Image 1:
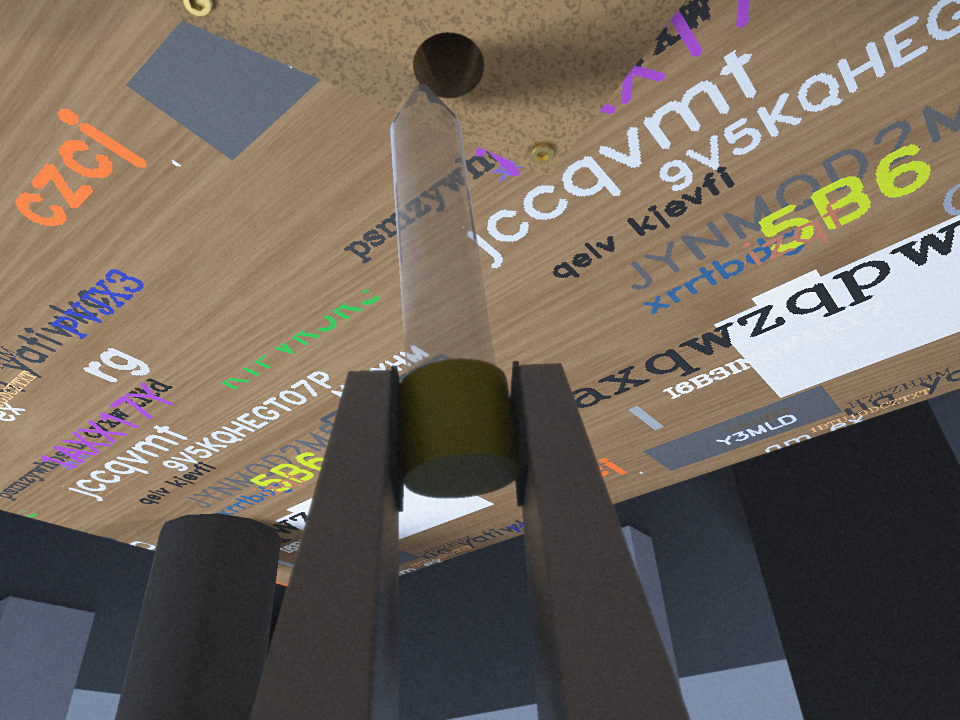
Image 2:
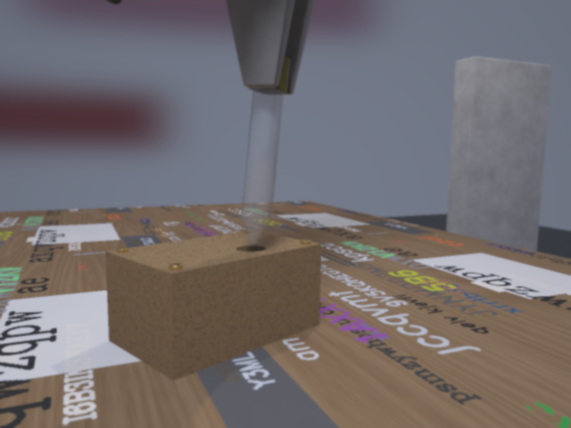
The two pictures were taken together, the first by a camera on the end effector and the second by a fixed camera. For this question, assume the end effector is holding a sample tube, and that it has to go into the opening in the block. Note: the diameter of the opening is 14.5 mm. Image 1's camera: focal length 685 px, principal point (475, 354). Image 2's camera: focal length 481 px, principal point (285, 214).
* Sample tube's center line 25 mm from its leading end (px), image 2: (259, 190)
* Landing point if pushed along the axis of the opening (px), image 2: (253, 251)
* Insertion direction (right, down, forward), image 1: [-0.04, -0.81, 0.59]
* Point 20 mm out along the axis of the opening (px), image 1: (450, 127)
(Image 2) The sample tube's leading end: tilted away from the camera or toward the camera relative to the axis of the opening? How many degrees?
2° toward
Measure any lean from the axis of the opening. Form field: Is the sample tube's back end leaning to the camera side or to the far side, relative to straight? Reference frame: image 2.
The back end leans 2° to the far side.
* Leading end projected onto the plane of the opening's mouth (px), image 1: (421, 81)
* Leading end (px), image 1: (421, 91)
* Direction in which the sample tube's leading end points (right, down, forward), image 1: [-0.11, -0.85, 0.52]
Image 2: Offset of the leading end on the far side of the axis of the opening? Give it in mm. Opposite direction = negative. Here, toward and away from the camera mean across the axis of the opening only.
-6.5
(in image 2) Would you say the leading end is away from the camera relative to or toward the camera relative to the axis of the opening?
Toward
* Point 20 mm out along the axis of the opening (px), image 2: (251, 206)
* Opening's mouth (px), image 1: (448, 66)
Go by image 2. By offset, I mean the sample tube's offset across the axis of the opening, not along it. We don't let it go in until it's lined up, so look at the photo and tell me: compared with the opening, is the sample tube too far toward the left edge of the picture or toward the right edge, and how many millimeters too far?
Toward the right edge, 1.1 mm
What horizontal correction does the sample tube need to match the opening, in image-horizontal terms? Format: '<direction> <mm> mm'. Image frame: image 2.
left 1.1 mm
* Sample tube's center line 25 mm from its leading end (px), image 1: (430, 178)
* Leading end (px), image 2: (253, 244)
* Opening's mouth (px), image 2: (251, 248)
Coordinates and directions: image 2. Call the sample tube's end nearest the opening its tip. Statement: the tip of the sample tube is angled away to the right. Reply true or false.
false
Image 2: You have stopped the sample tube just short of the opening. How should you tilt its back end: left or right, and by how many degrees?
Left, 5°
